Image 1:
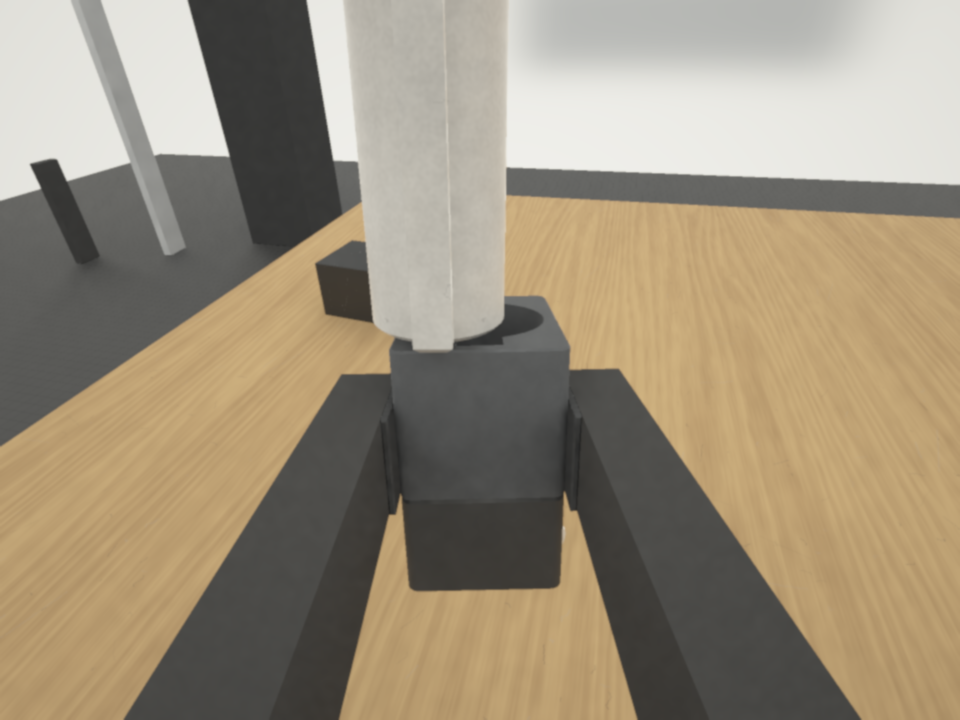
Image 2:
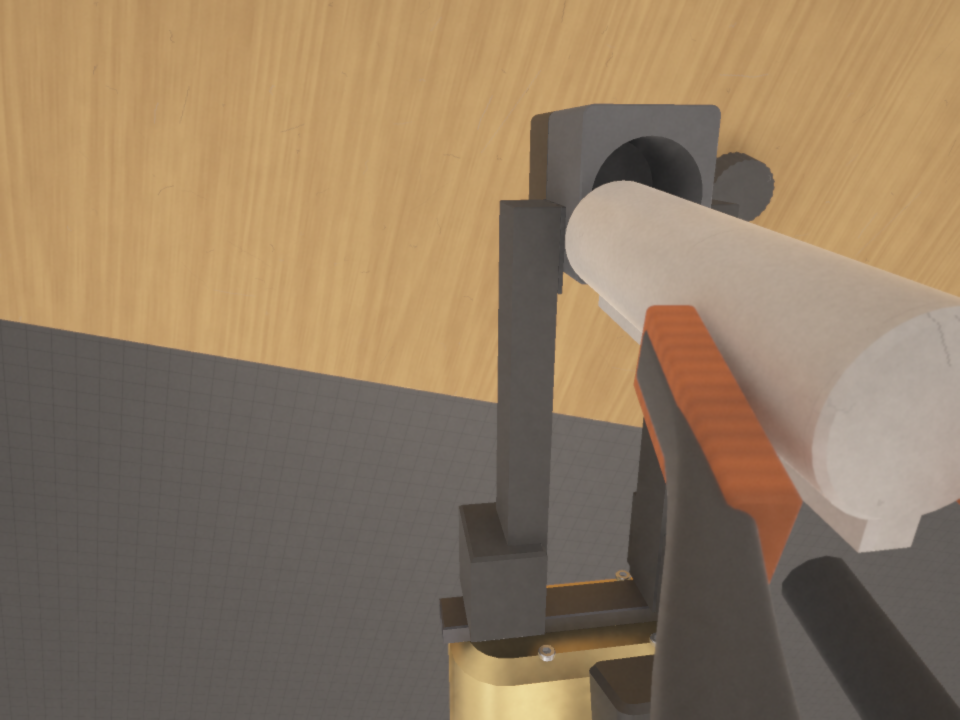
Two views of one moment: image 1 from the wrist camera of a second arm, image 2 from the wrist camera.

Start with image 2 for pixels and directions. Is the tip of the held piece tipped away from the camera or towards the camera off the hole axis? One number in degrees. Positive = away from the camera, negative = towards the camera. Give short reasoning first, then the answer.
Tip at [616, 235]
50 mm back along its center line: [735, 307]
If it were straight, that would be at [734, 281]
The difference has a component of 10.7 px away from the camera
At about 6.06 px/mm, that's 10.7 / 6.06 = 1.8 mm
Its tail end leans asin(1.8 / 50) = 2° that way, so its tip points towards the camera
=> -2
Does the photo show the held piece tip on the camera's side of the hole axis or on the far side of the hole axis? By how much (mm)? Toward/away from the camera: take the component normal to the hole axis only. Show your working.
Image 2: tip at [616, 235], hole at [647, 197]
Image 1: tip at [439, 319], hole at [479, 318]
Let g be the gap along the axis, d the offset away from image 2's camera, and s the offset downward in image 2
s ≈ 9.6 mm
In image 2 it looks -4.4 mm out along the axis: 0.39 g + 0.92 d - 0.08 s = -4.4
In image 1 it looks 0.0 mm out along the axis: 0.96 g - 0.07 d - 0.26 s = 0.0
Solving: g = 2.2 mm, d = -4.9 mm
=> camera's side, 4.9 mm
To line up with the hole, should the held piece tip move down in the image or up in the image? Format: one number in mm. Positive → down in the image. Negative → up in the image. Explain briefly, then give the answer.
Tip at [616, 235], hole at [647, 197]
Gap along the axis ≈ 2.2 mm
Pushed straight in, it lands at [613, 234]
Its miss has a component of 45.0 px down in the image
Scale that way ≈ 4.67 px/mm
Offset = 45.0 / 4.67 = 9.6 mm
=> -9.6
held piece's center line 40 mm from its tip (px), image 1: [429, 73]
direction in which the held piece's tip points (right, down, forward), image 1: [0.00, 0.91, 0.42]
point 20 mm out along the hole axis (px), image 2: [688, 205]
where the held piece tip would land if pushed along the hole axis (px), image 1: [439, 331]
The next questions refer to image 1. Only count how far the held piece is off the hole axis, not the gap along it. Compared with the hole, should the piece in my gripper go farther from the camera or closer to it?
It should go farther from the camera.
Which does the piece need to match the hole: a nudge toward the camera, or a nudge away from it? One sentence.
It needs a nudge away from the camera.
